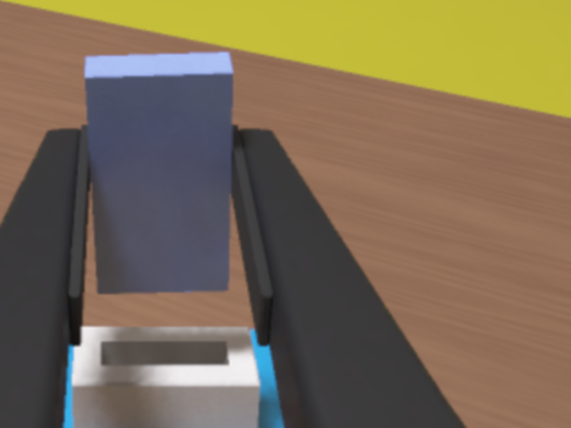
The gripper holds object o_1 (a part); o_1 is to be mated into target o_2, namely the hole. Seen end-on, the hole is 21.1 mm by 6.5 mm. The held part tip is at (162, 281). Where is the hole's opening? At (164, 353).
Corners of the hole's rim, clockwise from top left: (100, 341), (226, 341), (229, 365), (99, 365)
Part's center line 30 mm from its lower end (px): (159, 121)
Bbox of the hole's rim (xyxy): [99, 341, 229, 365]
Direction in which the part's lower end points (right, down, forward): [0.03, 0.87, 0.49]
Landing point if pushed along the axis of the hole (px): (161, 350)

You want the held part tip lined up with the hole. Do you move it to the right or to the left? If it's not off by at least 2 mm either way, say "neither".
neither

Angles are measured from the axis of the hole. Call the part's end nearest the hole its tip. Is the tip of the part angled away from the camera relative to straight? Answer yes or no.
yes

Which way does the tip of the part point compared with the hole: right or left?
Right

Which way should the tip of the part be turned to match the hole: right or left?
Left
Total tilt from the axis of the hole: 6°
